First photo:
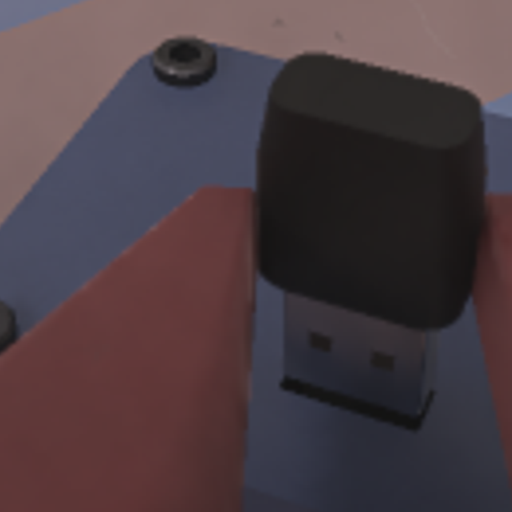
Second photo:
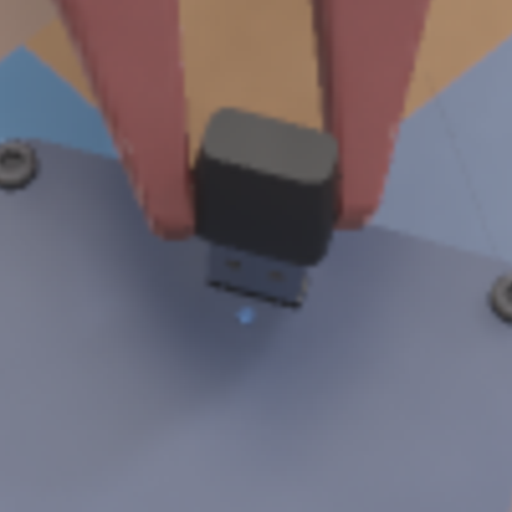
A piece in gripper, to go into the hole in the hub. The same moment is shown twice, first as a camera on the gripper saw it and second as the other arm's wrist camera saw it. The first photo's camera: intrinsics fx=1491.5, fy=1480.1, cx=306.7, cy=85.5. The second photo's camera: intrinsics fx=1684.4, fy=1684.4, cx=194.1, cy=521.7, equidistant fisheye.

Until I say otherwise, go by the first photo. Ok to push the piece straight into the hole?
Yes. It's lined up and straight, so slide it straight in.

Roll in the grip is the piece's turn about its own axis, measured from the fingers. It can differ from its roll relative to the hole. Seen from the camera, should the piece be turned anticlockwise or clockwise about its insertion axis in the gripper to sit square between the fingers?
Anticlockwise

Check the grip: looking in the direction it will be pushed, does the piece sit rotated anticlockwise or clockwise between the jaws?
It sits rotated clockwise between the jaws.
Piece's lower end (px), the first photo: (358, 378)
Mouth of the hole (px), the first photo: (356, 389)
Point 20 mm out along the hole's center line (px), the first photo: (368, 214)
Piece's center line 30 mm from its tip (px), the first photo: (375, 99)
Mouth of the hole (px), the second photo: (257, 281)
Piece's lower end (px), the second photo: (257, 277)
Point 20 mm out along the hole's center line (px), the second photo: (265, 199)
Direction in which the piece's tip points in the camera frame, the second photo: [-0.01, 0.36, 0.93]
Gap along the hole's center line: 1.3 mm
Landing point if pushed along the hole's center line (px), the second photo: (257, 282)
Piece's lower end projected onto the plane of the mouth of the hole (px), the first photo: (357, 388)
